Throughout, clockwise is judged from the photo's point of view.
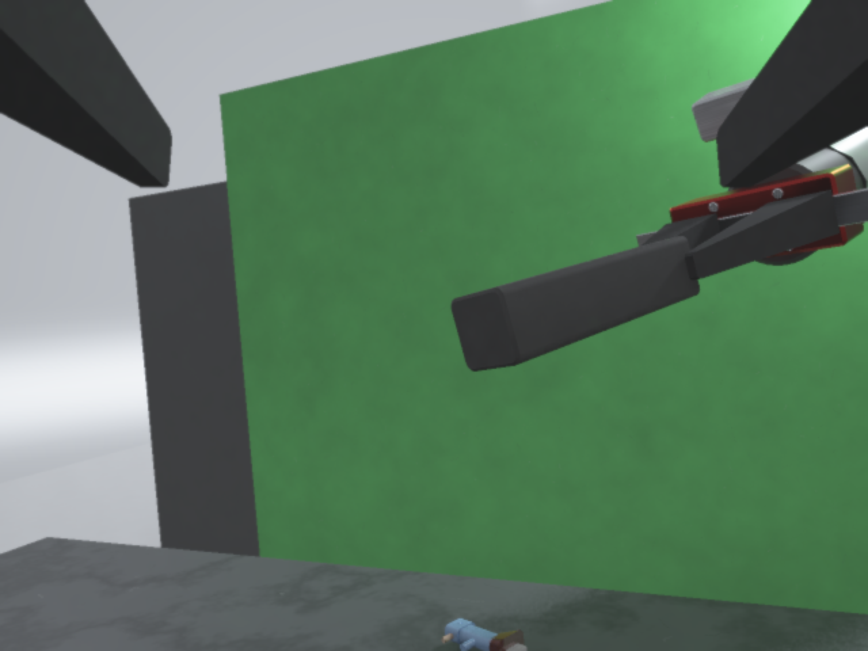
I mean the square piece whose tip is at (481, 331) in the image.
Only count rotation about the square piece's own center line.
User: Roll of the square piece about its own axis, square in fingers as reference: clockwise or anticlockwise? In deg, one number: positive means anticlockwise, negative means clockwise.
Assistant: 4
